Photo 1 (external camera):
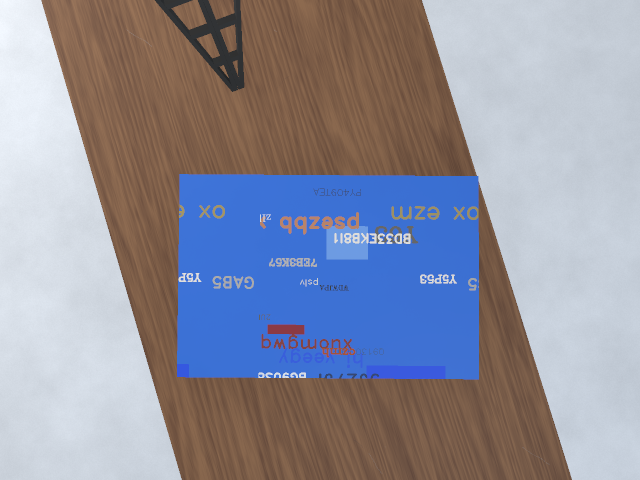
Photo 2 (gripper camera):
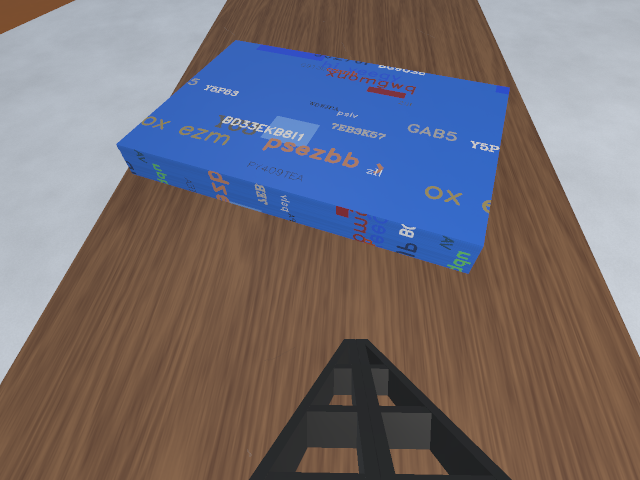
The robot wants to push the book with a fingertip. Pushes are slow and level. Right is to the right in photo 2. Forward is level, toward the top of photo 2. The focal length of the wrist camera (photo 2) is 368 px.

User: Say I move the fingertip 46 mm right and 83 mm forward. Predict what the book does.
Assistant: It slides, and turns counterclockwise by about 15° (seen from above).

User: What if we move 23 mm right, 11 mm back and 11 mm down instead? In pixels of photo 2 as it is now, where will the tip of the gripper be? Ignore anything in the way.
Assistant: (414, 387)

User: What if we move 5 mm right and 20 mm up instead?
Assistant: (373, 326)
